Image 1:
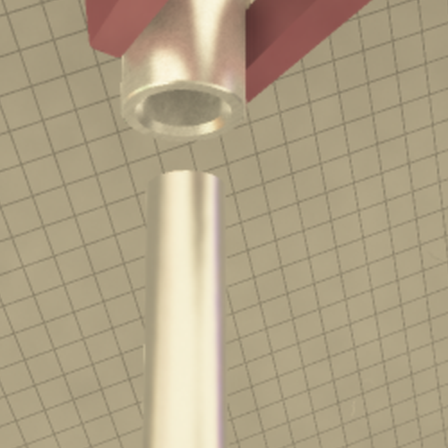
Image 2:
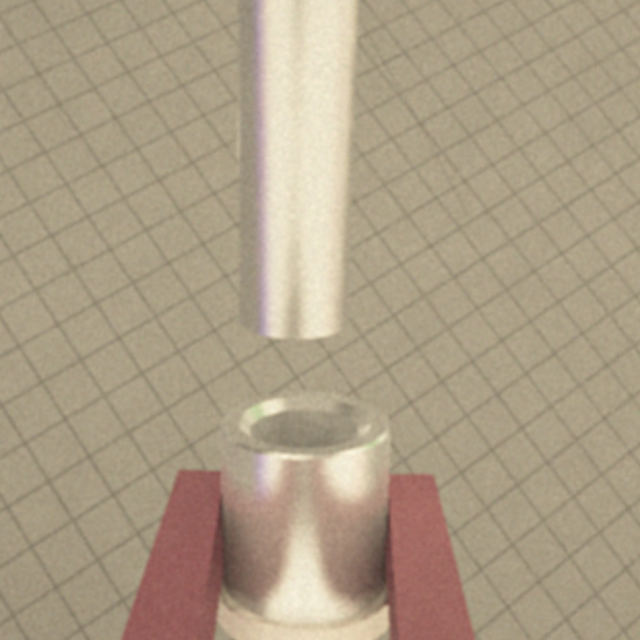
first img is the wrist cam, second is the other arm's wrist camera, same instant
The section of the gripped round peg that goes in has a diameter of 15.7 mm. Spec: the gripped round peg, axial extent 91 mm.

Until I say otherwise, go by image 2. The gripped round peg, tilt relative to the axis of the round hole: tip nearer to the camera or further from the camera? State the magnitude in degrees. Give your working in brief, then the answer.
If it were straight, the gripped round peg would be seen about 73° from end-on
It's seen about 71° from end-on
Its back end leans 73 - 71 = 2° nearer to the camera, so its tip points further from the camera
Final answer: 2° further

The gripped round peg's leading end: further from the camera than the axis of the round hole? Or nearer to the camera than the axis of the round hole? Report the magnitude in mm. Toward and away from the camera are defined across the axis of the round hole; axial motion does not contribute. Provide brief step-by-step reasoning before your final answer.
Image 2: tip at (293, 320), round hole at (305, 420)
Image 1: tip at (186, 188), round hole at (183, 114)
Let g be the gap along the axis, d the offset away from image 2's camera, and s the offset to the right in image 2
s ≈ -1.6 mm
In image 2 it looks 14.4 mm out along the axis: 0.92 g + 0.38 d = 14.4
In image 1 it looks 0.8 mm across the axis (right is positive): -0.55 d - 0.84 s = 0.8
Solving: g = 15.2 mm, d = 1.0 mm
Final answer: 1.0 mm further

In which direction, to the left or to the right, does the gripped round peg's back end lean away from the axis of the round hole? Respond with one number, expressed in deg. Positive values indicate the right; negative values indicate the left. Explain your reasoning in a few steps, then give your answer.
Tip at (293, 320)
30 mm back along its center line: (297, 109)
If it were straight, that would be at (293, 108)
The difference has a component of 3.1 px to the right
At about 7.41 px/mm, that's 3.1 / 7.41 = 0.4 mm
Its back end leans asin(0.4 / 30) = 1° that way, so its tip points to the left
Final answer: 1
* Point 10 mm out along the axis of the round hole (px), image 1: (182, 160)
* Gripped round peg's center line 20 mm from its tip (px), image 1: (185, 284)
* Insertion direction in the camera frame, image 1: [0.01, -0.97, 0.23]
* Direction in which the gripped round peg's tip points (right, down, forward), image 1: [0.01, -0.96, 0.26]
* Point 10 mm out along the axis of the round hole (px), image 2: (305, 356)
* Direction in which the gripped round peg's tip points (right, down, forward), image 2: [-0.01, 0.95, 0.31]
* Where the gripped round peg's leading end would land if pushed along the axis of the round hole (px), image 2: (293, 417)
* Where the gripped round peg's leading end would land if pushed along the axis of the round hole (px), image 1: (186, 118)

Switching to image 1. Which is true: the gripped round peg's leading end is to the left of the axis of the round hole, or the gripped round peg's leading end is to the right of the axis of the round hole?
Right
